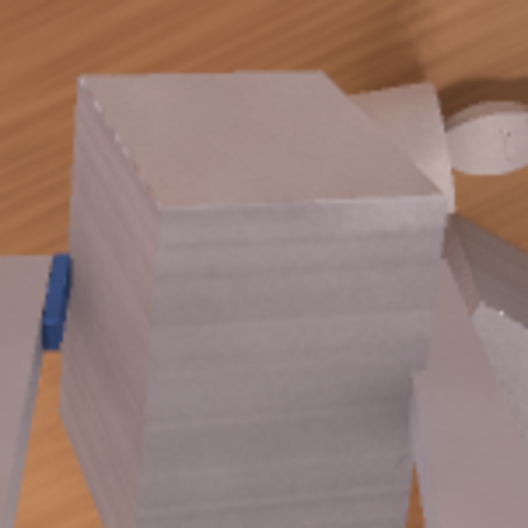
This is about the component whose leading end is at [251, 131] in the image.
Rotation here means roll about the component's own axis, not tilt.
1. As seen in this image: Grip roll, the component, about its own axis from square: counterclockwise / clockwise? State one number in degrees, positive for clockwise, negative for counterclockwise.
-17
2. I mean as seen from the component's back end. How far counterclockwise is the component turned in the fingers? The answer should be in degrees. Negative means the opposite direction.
-17
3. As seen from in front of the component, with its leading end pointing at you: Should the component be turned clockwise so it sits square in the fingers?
Yes
